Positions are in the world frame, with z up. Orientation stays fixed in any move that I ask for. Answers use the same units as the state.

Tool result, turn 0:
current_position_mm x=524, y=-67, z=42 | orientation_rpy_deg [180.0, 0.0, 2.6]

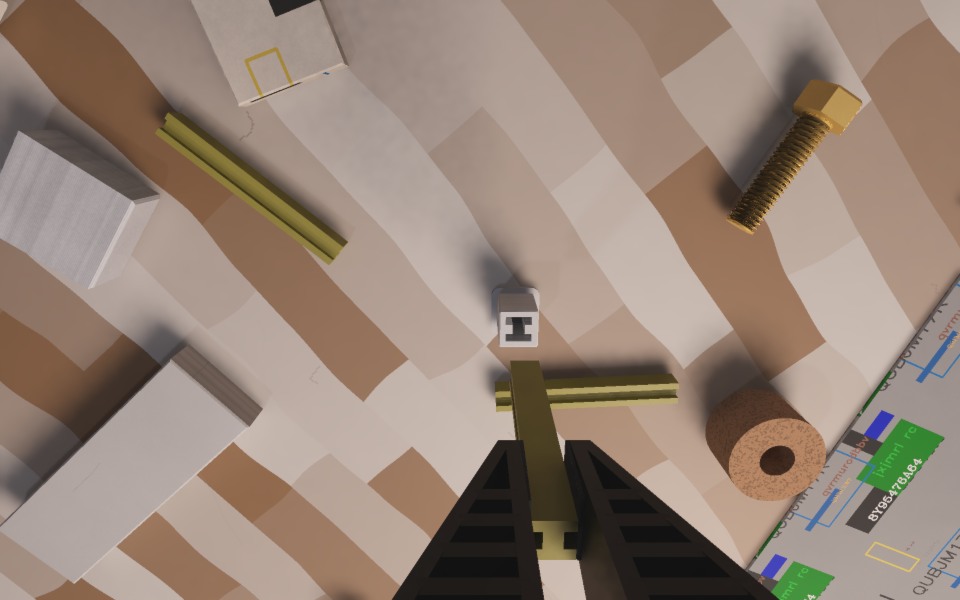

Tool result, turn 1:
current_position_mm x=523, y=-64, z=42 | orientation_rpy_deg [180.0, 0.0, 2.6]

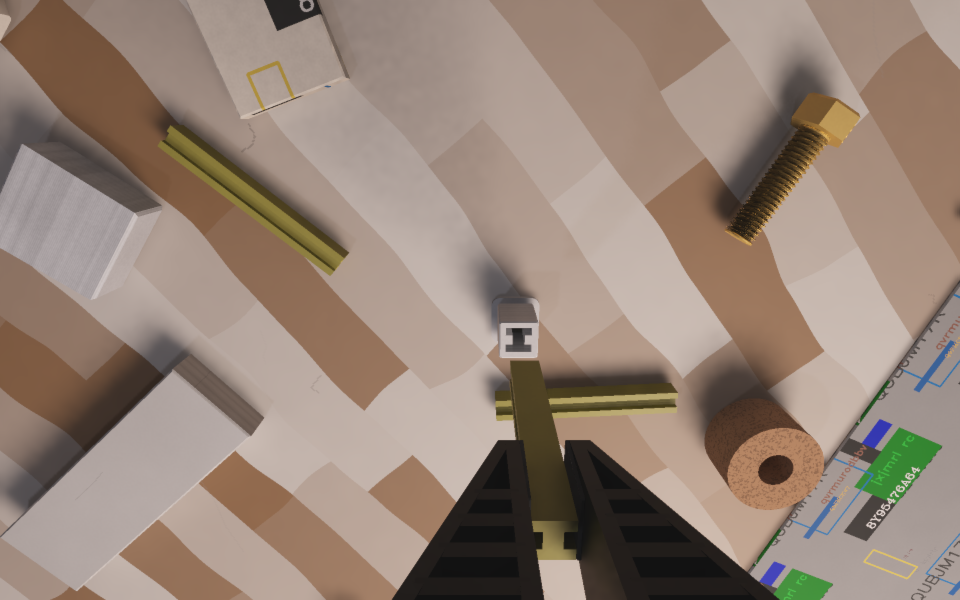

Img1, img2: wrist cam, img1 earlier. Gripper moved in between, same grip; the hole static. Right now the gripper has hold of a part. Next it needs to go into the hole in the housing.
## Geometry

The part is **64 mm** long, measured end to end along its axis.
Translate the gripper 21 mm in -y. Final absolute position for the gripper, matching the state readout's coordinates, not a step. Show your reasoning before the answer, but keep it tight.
Now at x=523, y=-64, z=42
Move by x=0, y=-21, z=0
x: 523 + 0 = 523
y: -64 - 21 = -85
z: 42 + 0 = 42
=> x=523, y=-85, z=42
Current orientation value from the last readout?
[180.0, 0.0, 2.6]
